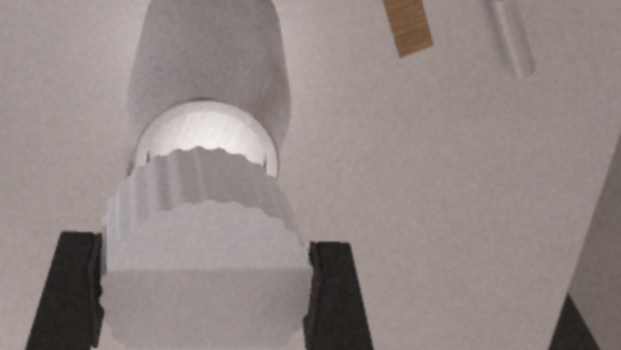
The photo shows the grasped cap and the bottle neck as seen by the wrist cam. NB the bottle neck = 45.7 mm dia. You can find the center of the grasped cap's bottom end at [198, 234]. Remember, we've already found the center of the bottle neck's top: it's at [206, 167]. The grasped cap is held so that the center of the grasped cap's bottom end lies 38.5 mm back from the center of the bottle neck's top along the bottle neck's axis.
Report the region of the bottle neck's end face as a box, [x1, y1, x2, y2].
[135, 101, 276, 227]

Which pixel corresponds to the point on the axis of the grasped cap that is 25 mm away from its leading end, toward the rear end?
[207, 286]

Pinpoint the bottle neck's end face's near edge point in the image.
[209, 101]

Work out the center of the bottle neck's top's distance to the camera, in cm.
25.0 cm

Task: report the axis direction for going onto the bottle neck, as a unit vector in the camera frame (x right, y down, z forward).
[-0.01, -0.61, 0.79]

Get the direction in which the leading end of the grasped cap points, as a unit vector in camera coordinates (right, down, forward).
[-0.13, -0.57, 0.81]

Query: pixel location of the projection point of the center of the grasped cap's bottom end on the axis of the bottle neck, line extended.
[203, 235]

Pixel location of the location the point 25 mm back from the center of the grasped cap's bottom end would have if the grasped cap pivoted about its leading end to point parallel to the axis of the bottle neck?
[195, 290]

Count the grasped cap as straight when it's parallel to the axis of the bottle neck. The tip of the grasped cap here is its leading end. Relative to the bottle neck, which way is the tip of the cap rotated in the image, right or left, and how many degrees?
Left, 6 degrees

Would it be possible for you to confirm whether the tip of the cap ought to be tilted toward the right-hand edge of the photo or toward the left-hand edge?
It ought to be tilted toward the right-hand edge.

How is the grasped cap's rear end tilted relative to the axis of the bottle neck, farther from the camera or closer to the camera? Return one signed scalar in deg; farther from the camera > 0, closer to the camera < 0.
-3

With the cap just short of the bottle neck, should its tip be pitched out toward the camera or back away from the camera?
Out toward the camera

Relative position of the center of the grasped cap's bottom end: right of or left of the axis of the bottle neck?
left

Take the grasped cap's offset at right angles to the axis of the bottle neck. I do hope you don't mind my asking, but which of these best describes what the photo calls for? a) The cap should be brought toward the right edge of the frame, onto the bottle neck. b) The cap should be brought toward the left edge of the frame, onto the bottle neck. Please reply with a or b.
a

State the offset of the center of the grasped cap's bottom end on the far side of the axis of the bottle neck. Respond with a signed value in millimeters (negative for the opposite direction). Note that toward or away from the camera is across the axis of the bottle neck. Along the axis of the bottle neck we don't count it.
0
